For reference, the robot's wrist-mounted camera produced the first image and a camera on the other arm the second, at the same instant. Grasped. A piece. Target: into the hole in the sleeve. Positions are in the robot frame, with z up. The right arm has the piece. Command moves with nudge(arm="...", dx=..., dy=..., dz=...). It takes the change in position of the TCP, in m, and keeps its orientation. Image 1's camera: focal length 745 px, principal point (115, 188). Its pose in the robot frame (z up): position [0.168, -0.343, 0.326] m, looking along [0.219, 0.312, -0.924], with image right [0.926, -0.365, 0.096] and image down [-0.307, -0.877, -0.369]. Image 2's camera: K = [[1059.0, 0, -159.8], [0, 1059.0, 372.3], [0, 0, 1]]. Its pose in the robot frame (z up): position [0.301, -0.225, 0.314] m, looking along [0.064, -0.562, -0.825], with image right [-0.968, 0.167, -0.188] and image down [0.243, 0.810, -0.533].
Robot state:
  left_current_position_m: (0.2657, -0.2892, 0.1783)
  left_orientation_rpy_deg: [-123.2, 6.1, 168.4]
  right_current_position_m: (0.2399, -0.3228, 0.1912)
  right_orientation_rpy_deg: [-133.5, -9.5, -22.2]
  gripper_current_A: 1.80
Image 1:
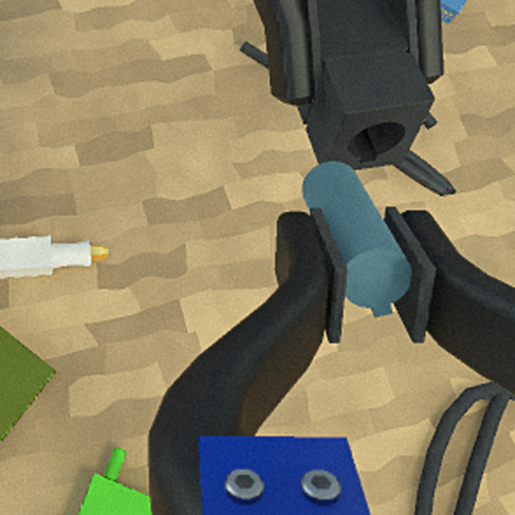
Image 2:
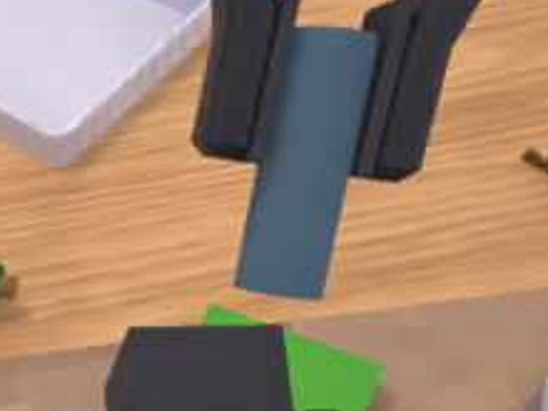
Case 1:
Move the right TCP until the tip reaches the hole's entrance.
nudge(arm="right", dx=0.0155, dy=0.0066, dz=-0.0002)
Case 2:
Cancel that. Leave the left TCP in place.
nudge(arm="left", dx=0.0000, dy=0.0000, dz=0.0000)
